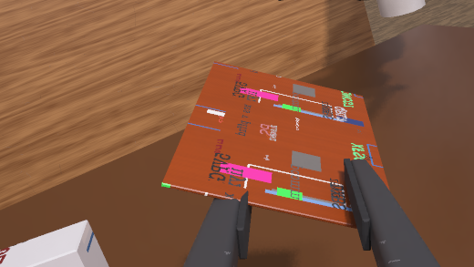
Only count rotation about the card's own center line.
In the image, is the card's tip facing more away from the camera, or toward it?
Away
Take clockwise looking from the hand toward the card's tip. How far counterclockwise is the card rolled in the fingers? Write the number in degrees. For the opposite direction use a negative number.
-17
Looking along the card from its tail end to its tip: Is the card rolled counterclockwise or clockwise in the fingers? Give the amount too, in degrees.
17 deg clockwise
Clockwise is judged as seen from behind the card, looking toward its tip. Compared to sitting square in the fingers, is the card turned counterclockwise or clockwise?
Clockwise
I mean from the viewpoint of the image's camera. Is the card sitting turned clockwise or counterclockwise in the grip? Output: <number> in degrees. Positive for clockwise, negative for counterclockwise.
17
